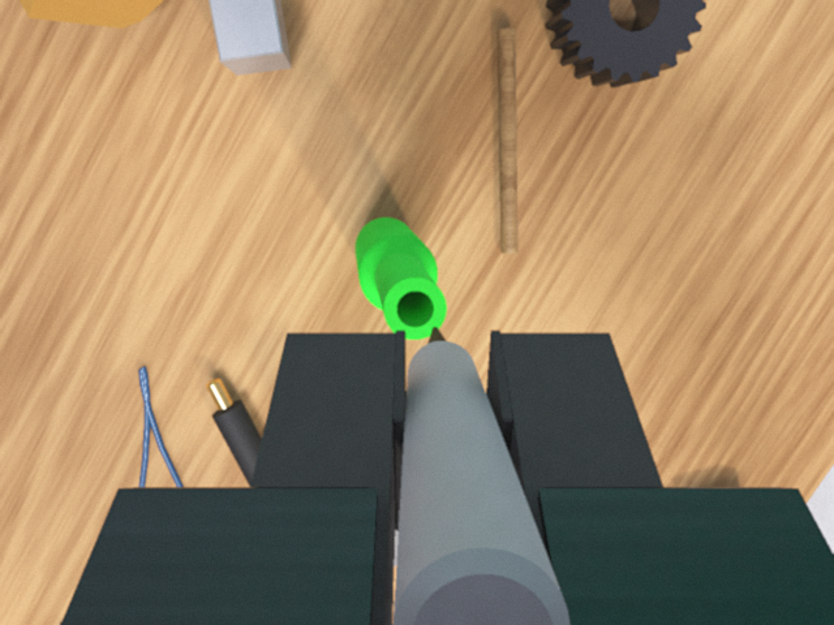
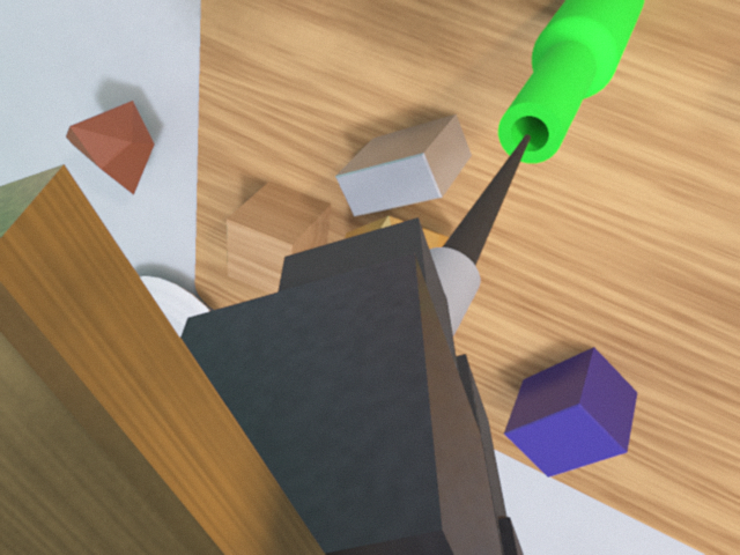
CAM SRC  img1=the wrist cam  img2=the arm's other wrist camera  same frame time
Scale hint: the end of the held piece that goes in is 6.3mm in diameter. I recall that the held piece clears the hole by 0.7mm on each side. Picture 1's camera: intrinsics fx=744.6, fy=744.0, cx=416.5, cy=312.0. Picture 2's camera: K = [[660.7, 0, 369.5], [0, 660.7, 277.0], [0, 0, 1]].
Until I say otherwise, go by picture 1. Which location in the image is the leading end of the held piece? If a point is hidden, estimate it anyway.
[435, 329]
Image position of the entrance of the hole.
[415, 309]
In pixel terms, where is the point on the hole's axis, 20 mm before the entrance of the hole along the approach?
[425, 330]
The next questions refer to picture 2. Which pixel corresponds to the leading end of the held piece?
[527, 137]
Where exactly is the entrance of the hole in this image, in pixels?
[529, 133]
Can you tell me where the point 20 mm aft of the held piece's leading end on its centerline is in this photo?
[493, 196]
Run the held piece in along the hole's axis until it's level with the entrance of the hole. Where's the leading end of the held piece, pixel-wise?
[538, 118]
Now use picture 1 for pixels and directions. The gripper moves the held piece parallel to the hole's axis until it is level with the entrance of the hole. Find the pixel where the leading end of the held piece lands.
[429, 319]
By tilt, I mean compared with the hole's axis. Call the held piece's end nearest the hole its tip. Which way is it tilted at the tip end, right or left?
right
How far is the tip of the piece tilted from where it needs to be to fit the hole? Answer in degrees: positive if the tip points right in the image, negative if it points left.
+6°
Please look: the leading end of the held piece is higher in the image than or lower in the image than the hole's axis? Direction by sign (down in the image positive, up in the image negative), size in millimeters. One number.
+2.3
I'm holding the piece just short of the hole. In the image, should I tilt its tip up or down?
Up
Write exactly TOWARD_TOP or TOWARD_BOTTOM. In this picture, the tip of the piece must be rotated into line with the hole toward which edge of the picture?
TOWARD_TOP
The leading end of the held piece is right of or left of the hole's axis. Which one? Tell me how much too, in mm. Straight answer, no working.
3.0 mm right
